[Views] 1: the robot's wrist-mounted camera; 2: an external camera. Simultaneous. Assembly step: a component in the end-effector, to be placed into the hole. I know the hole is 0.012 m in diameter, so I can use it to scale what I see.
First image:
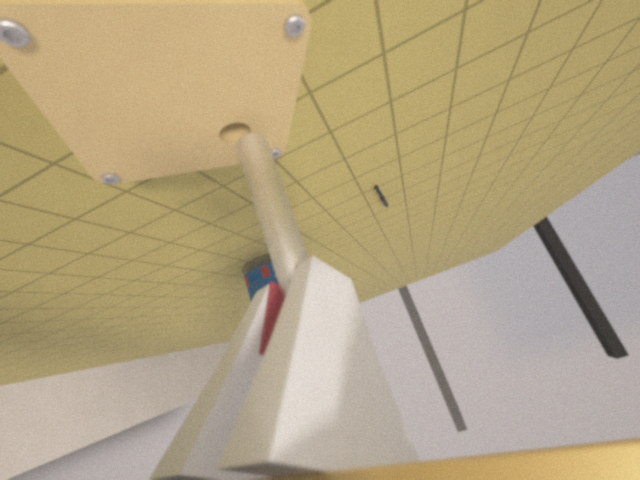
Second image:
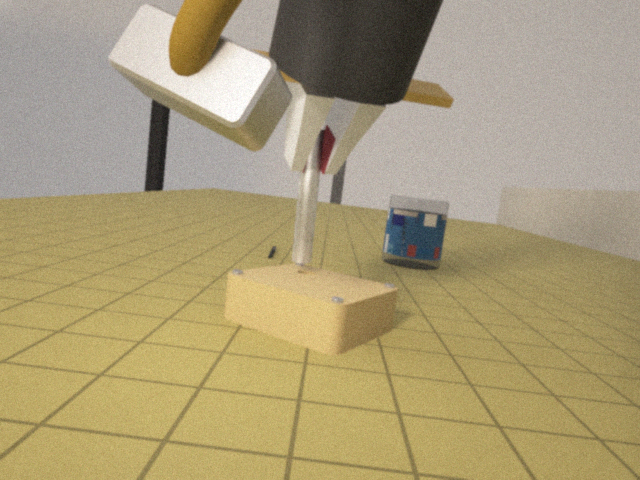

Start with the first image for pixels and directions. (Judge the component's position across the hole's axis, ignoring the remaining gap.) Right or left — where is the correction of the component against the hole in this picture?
Left
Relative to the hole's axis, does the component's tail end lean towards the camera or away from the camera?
Towards
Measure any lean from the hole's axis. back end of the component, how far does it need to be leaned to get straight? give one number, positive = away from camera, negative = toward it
+3°
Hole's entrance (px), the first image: (235, 133)
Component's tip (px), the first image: (251, 144)
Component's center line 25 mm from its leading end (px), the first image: (270, 200)
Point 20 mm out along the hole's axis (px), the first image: (249, 178)
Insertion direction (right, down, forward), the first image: [-0.33, -0.90, 0.28]
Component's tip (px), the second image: (301, 261)
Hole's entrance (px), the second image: (307, 272)
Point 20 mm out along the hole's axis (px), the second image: (311, 239)
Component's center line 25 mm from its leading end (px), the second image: (305, 219)
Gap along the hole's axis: 6 mm
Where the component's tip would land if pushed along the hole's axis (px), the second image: (300, 271)
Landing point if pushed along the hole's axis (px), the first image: (247, 130)
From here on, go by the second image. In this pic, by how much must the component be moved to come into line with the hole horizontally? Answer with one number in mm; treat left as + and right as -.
-4 mm
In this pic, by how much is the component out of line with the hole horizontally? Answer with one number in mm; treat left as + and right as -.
+4 mm
